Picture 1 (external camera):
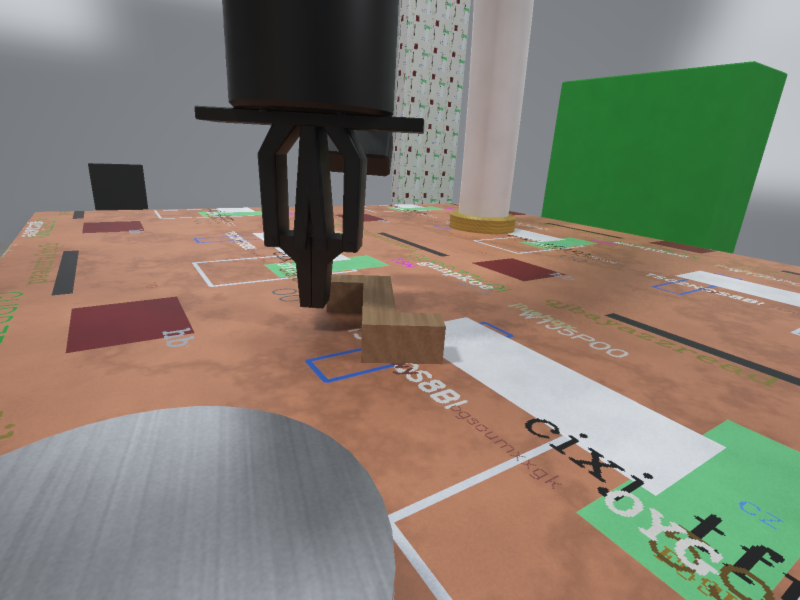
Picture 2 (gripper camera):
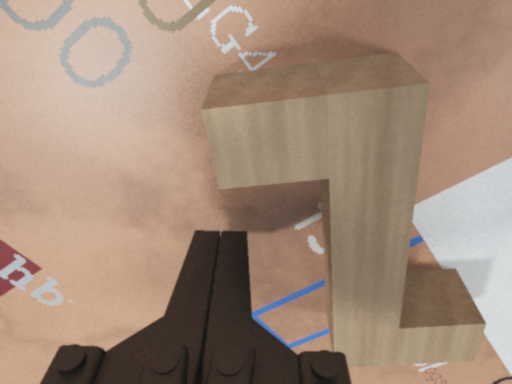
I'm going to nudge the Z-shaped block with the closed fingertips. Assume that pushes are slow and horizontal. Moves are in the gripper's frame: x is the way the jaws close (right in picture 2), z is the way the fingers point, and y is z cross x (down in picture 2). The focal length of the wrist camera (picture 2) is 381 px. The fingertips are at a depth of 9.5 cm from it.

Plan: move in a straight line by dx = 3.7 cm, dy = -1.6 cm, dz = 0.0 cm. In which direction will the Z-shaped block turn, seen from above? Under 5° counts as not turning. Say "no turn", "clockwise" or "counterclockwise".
clockwise

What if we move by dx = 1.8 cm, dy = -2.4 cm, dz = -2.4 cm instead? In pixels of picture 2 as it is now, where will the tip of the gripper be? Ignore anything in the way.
(311, 254)

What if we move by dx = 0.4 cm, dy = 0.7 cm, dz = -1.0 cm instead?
(237, 307)
